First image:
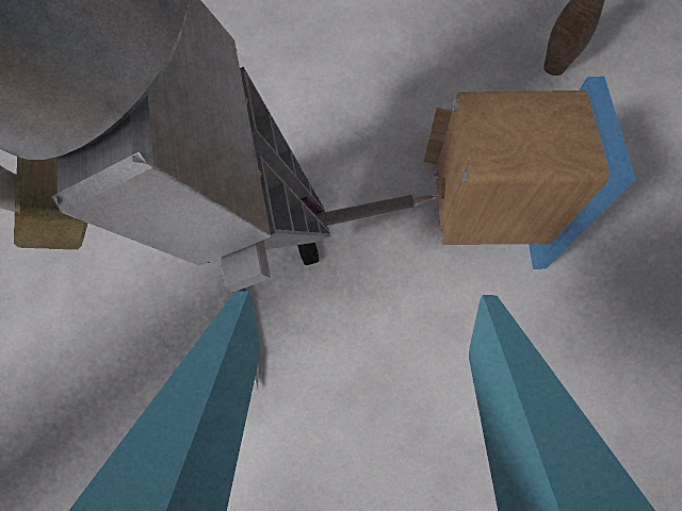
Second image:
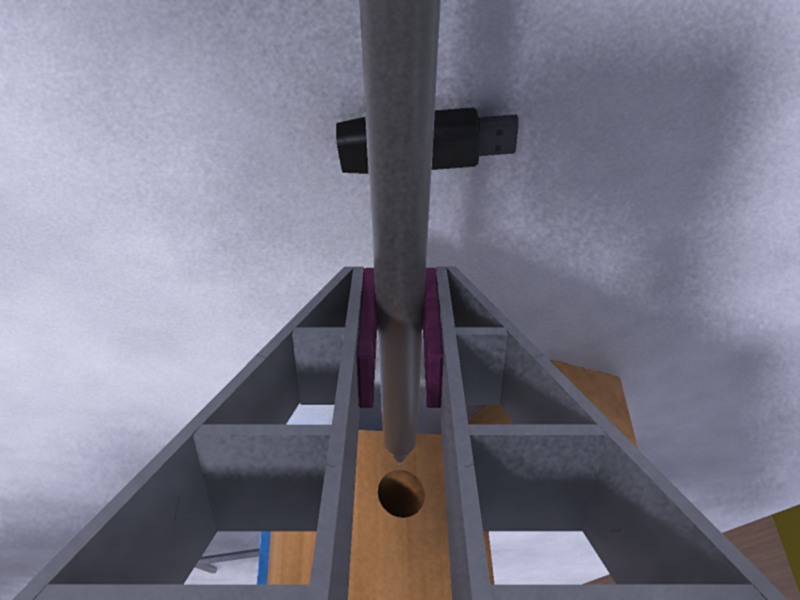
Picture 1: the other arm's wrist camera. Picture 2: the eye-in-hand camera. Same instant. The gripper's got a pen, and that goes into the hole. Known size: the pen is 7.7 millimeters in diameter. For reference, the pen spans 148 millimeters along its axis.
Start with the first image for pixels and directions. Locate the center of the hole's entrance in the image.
(443, 188)
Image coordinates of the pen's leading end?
(438, 195)
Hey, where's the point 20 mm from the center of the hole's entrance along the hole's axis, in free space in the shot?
(406, 188)
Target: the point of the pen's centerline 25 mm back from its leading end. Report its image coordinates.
(395, 204)
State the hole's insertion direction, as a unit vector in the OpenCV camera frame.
[1.00, -0.01, -0.03]
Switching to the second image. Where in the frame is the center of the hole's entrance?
(401, 493)
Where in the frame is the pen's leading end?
(400, 463)
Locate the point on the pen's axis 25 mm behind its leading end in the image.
(400, 423)
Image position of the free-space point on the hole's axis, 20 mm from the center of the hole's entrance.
(421, 464)
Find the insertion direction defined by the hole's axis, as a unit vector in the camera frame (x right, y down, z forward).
[-0.23, 0.56, 0.80]
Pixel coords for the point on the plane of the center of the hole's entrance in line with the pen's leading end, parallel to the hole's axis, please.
(398, 465)
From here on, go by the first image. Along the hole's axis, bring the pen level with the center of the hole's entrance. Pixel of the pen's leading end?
(441, 195)
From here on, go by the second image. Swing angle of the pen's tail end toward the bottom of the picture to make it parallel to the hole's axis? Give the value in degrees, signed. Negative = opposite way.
-1
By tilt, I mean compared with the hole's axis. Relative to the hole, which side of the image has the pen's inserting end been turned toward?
Right
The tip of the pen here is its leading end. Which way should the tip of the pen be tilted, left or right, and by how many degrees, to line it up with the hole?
Left, 13 degrees
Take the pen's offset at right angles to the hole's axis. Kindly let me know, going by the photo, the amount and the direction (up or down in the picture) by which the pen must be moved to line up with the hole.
Down, 7.1 mm
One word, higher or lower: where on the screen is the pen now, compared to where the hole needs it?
higher
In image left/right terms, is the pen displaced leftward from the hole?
Yes
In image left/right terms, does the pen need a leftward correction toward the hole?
No
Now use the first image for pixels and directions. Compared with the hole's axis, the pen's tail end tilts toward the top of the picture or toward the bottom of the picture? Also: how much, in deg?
11° down
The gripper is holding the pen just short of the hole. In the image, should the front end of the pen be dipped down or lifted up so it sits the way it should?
down
